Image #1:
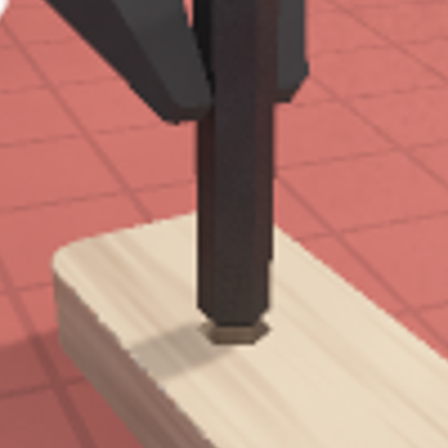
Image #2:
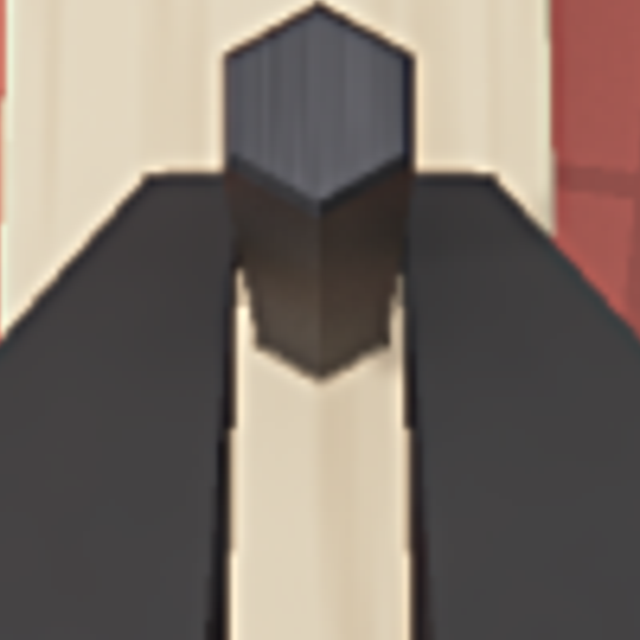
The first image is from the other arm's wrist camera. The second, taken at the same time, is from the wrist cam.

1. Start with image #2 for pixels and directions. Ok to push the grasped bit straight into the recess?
Yes. It's lined up and straight, so push it straight in.

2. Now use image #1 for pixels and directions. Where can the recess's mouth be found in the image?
(234, 328)

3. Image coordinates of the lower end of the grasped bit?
(234, 312)

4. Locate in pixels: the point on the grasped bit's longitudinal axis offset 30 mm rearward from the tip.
(235, 80)

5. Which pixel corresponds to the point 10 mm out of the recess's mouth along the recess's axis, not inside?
(235, 258)

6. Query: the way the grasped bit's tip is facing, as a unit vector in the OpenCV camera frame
[-0.03, 0.79, 0.62]

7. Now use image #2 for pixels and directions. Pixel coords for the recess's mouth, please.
(320, 309)

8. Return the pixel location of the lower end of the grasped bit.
(321, 304)

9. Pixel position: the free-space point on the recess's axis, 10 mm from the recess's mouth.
(320, 281)

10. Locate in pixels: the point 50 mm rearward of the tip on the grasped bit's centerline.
(318, 110)

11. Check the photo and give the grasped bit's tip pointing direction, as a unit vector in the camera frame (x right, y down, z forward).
[0.00, 0.20, 0.98]

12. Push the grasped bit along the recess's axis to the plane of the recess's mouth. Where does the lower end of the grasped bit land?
(321, 309)

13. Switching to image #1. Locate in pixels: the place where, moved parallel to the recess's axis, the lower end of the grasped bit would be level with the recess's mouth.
(234, 328)

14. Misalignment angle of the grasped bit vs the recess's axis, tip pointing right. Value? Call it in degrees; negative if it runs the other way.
0

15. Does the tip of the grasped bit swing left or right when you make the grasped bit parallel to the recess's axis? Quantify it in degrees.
0°
